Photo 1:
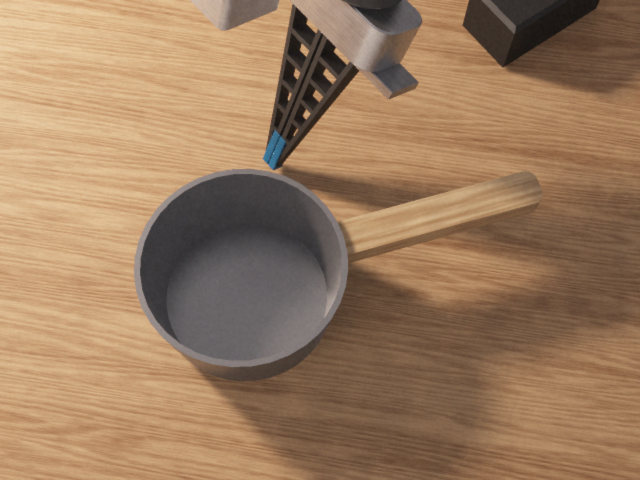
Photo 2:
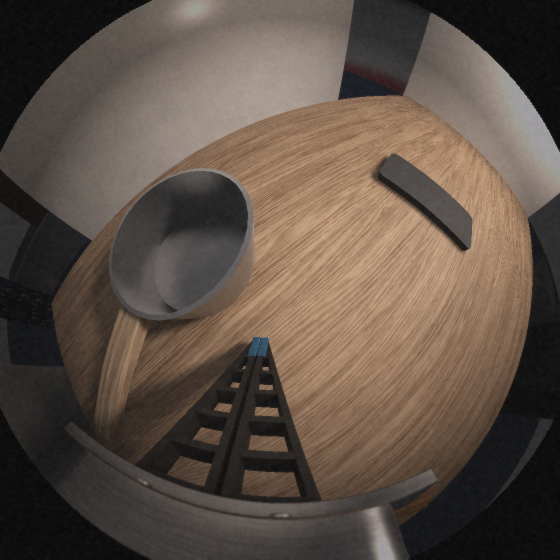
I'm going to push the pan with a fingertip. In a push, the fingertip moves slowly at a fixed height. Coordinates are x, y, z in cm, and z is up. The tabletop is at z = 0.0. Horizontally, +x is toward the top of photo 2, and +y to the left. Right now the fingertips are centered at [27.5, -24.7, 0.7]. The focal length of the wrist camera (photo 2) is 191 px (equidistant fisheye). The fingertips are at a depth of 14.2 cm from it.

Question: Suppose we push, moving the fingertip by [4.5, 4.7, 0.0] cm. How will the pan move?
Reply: It slides along with almost no turn.
